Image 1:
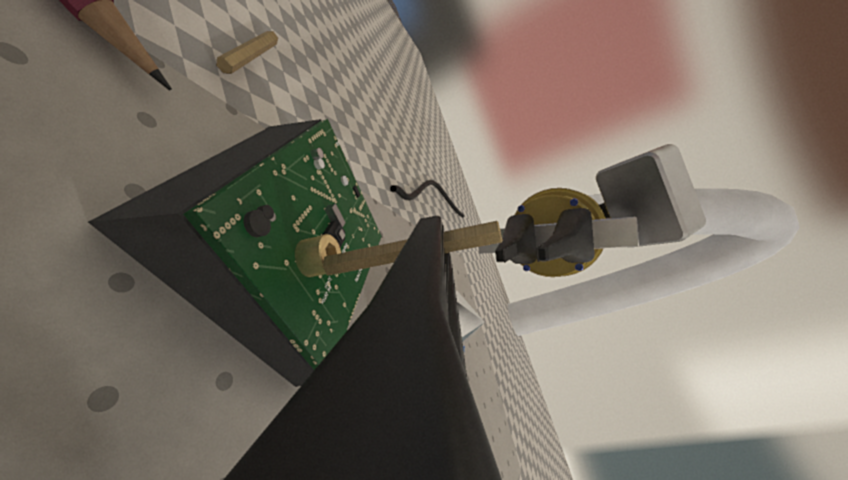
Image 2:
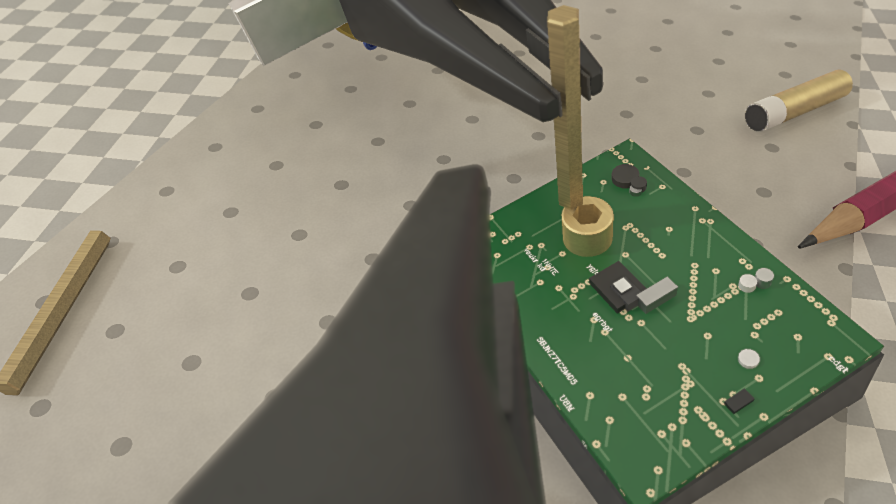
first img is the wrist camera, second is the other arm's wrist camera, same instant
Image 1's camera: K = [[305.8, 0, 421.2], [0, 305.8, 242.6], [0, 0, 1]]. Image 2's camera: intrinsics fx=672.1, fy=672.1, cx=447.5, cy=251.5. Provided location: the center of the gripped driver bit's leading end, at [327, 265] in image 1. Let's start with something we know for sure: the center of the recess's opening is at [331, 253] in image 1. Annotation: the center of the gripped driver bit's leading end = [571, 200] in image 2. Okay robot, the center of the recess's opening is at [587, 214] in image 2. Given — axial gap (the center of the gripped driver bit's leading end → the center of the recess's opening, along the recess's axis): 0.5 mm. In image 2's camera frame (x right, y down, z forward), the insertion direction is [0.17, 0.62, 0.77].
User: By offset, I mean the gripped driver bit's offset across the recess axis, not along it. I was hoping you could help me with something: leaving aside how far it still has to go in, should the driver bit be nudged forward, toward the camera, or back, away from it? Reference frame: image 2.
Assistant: forward

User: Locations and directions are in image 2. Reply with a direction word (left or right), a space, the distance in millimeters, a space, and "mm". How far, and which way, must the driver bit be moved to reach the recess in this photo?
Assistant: right 3.9 mm

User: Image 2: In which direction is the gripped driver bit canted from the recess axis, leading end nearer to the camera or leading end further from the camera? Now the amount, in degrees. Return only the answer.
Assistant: 0.0°

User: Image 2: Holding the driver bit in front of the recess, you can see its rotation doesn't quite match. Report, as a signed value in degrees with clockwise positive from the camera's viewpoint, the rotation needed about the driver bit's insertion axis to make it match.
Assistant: +23.4 degrees
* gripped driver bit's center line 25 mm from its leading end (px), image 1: [402, 250]
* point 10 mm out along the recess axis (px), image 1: [359, 247]
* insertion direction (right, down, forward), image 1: [-0.95, 0.19, 0.25]
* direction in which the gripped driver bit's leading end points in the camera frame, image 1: [-0.95, 0.19, 0.25]
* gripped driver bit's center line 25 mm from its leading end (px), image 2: [567, 125]
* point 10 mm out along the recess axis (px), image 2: [586, 186]
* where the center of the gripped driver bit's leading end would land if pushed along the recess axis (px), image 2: [571, 202]
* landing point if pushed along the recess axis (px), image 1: [326, 266]
